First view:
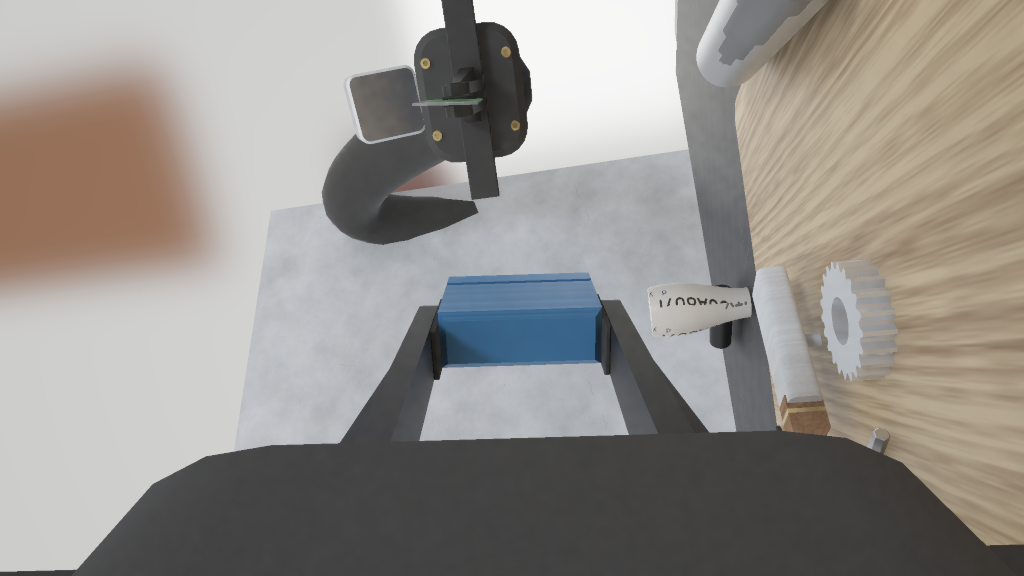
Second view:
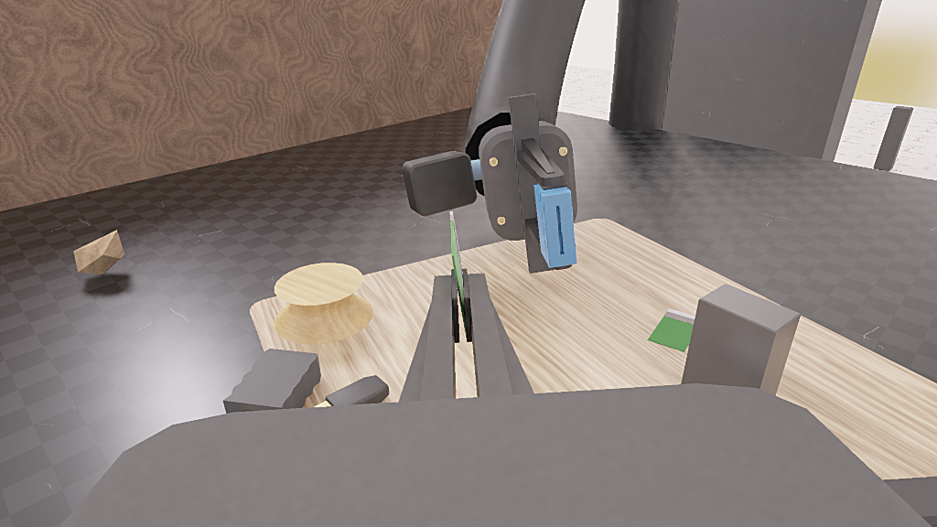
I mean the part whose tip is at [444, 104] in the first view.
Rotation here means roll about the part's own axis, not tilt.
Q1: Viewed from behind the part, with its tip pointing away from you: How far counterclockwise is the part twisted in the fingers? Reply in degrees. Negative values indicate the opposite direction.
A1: 6.1
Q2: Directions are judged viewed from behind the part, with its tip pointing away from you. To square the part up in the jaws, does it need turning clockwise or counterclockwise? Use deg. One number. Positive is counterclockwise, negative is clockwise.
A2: -6.1
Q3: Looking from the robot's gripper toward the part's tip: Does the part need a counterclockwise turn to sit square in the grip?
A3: No
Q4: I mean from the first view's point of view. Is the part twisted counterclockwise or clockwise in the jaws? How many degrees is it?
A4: Clockwise, 6.1°
